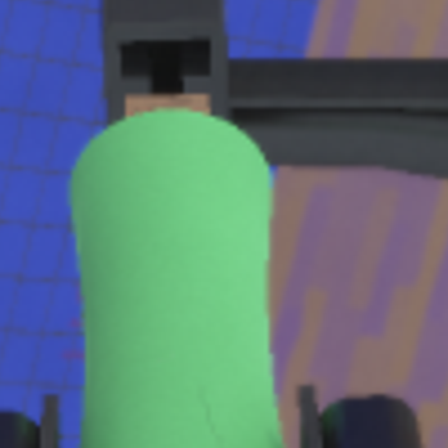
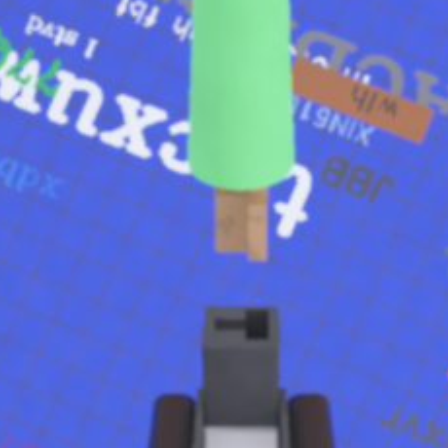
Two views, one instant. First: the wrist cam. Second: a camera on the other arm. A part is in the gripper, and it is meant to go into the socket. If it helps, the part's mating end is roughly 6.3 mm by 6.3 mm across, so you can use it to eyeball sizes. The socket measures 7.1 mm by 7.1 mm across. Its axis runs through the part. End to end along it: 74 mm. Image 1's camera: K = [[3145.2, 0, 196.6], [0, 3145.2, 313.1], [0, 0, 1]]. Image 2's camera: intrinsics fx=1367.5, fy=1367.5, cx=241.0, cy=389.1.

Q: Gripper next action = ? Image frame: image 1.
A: It's lined up and straight, so guide it straight in.
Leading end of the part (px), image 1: (168, 133)
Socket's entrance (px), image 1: (166, 82)
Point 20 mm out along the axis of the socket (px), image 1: (169, 175)
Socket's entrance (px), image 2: (241, 324)
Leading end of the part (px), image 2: (241, 248)
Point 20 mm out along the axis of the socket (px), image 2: (241, 184)
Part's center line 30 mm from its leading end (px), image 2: (240, 13)
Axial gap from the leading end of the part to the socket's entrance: 11 mm
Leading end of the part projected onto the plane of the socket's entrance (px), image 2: (241, 324)
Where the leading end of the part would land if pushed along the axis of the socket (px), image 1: (166, 82)
